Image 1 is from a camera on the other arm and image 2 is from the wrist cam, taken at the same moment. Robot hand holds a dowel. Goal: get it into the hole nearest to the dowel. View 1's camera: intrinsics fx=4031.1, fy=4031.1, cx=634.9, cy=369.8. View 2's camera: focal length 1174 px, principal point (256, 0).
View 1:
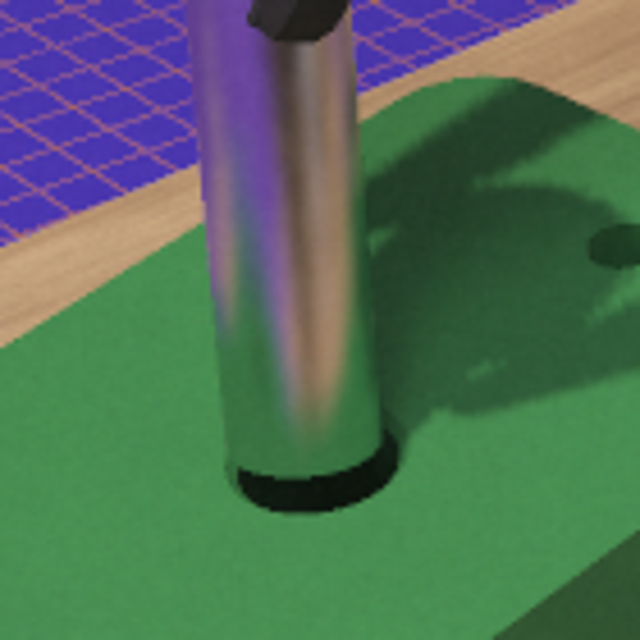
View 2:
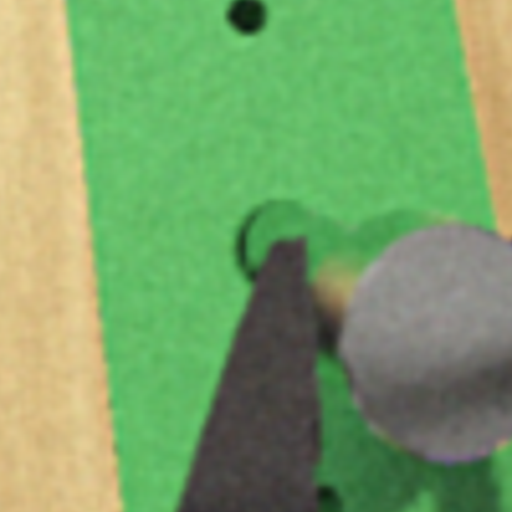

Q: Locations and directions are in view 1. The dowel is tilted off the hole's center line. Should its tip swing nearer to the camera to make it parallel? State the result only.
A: no
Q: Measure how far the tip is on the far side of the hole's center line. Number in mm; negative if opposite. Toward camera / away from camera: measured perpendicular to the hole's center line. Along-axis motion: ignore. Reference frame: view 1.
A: 0.2
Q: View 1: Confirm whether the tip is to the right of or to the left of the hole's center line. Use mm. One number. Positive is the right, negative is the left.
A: -0.8
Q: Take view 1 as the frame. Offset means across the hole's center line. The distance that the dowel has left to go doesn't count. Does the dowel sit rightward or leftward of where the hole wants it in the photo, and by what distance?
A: Leftward, 0.8 mm
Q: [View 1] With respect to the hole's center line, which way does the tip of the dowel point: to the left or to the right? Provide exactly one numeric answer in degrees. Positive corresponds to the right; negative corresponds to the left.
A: -5
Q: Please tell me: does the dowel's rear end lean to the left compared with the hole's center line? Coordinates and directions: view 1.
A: no
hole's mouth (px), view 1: (317, 455)
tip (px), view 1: (304, 441)
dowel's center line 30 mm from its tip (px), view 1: (273, 77)
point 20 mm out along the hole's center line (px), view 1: (277, 244)
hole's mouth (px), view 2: (282, 250)
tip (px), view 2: (287, 245)
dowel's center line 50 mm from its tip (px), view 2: (412, 318)
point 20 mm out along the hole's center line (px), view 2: (302, 246)
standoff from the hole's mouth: 1.4 mm
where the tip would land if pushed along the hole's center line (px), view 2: (286, 245)
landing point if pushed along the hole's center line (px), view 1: (306, 455)
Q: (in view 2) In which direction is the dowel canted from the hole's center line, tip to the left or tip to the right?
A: left
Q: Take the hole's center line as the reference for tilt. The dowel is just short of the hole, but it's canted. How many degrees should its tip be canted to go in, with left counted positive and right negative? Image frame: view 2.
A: -7°
